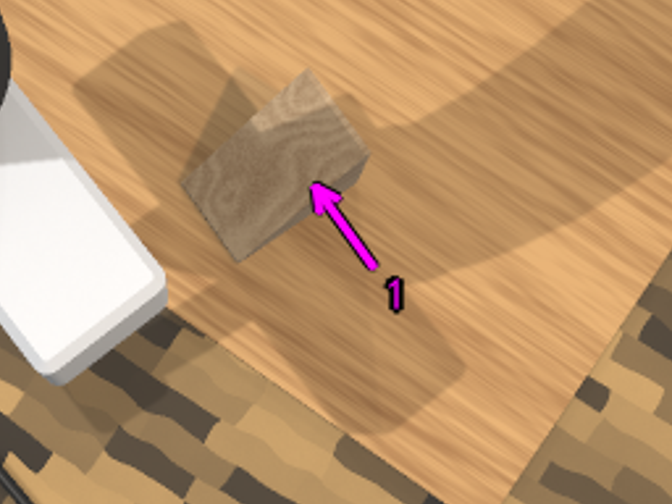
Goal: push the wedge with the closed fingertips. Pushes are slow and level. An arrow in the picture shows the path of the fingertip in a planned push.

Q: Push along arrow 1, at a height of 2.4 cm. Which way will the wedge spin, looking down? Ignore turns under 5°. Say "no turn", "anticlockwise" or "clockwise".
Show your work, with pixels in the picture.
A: The push goes from (372, 265) to (315, 187).
In the picture, it goes mostly up.
The center of mass is at (288, 161). Projected to the push's height, it's at (290, 153).
The push's line passes through the center of mass.
Pushing up, through the center of mass, slides it with almost no turn.
Answer: no turn
